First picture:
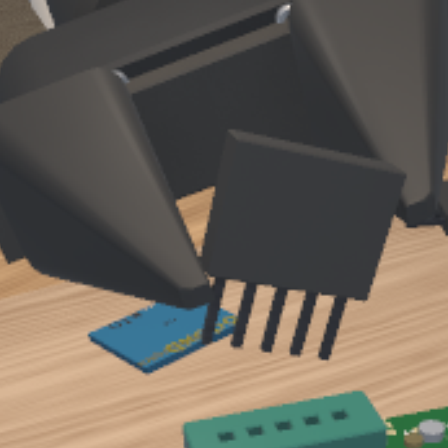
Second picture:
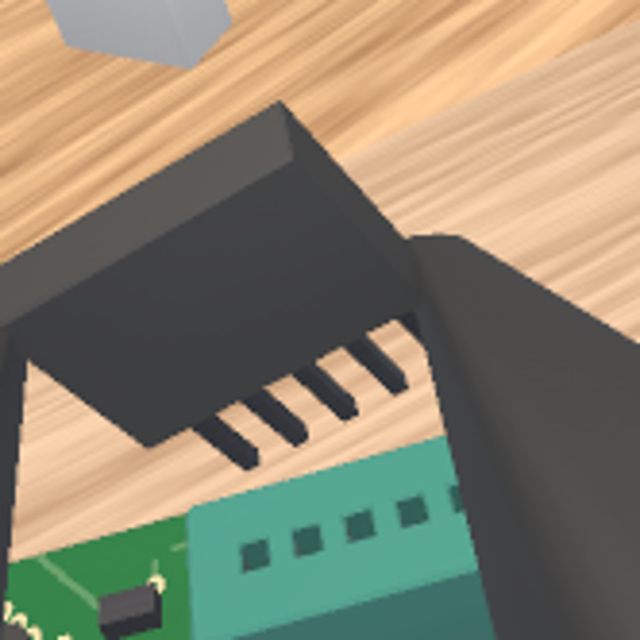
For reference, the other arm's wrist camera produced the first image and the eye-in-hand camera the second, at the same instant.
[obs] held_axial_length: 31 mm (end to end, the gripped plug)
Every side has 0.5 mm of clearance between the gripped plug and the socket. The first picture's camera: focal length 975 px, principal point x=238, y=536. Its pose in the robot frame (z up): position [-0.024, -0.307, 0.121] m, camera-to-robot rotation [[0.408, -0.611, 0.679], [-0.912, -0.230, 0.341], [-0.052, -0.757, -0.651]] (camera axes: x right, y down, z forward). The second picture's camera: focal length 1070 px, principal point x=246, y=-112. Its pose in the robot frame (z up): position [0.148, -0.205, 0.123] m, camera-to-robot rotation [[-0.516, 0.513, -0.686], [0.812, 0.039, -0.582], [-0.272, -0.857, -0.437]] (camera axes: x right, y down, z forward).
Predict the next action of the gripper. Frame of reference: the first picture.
Swing the gripped plug's top 16° left and 9° to the near side, pivoting on its bottom. Move the gripped plug 2.6 mm right and 0.8 mm to the far side. Then guide it straight in.
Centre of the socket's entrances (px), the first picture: x=283, y=424
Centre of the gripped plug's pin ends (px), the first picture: x=265, y=350
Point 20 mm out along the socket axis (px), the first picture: x=280, y=320
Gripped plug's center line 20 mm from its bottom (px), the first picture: x=298, y=227
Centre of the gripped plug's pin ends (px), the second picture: x=349, y=410
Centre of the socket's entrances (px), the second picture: x=359, y=524
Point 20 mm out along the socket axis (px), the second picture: x=305, y=382
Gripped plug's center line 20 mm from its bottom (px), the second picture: x=220, y=293
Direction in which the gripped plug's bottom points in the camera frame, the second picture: [0.55, 0.69, 0.47]
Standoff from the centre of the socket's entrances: 15.1 mm
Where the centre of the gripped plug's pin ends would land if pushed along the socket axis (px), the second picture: x=386, y=515
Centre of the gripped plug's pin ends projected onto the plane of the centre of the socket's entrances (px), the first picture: x=268, y=428
